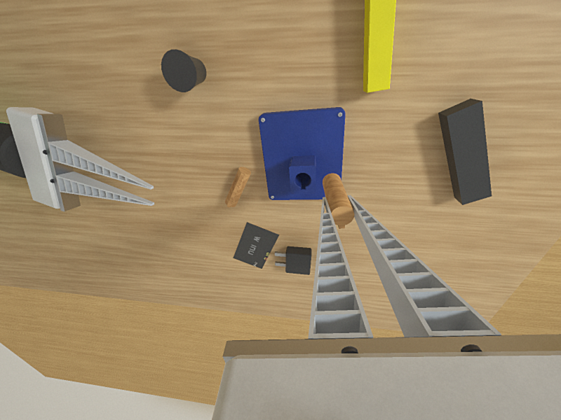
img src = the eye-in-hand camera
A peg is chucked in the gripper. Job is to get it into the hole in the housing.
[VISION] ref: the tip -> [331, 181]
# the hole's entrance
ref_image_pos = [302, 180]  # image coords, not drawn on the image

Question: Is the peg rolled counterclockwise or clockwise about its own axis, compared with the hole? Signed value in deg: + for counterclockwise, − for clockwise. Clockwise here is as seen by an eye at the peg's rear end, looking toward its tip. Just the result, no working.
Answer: 2

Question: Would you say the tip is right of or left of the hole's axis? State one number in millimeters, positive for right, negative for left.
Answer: 28.4

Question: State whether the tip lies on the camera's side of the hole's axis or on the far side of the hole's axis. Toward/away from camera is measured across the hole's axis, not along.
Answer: camera's side

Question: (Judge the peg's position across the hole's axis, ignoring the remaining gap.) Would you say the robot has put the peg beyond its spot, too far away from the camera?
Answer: No

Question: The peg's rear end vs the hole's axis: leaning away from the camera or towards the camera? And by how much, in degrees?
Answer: 0°

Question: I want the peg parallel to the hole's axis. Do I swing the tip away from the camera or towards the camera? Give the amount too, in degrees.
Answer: 0°

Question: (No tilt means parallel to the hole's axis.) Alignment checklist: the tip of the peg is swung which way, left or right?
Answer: left
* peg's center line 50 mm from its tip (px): [340, 211]
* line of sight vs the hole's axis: 25°
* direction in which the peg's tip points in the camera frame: [0.06, -0.54, 0.84]
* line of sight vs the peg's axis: 27°

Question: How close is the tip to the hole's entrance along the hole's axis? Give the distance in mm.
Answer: Unclear at this size: roughly 11 to 37 mm. A closer look would help.
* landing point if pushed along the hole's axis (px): [329, 168]
